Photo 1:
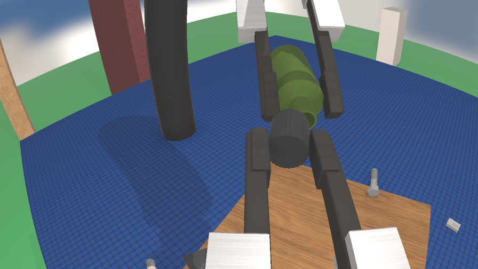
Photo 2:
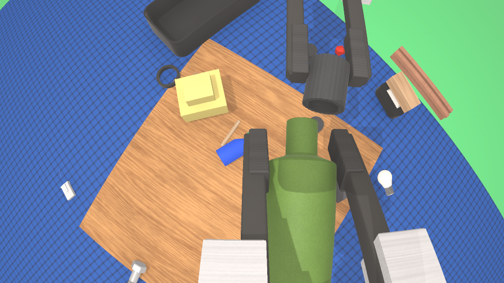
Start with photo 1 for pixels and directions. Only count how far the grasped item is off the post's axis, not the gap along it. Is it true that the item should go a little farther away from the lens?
Yes
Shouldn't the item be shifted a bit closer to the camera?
No
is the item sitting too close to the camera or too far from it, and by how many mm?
too close to the camera, 5.4 mm
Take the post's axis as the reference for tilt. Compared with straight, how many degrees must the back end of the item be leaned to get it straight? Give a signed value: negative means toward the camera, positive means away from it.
+4°
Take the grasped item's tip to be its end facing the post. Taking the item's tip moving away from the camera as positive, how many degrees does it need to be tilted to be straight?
-4°
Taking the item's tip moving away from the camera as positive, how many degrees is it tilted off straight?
4°
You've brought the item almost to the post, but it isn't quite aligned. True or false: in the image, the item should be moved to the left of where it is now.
False
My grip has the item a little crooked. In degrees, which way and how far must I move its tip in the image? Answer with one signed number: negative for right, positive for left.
9°
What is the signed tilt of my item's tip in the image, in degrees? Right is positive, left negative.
9°
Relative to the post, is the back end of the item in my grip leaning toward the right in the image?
No
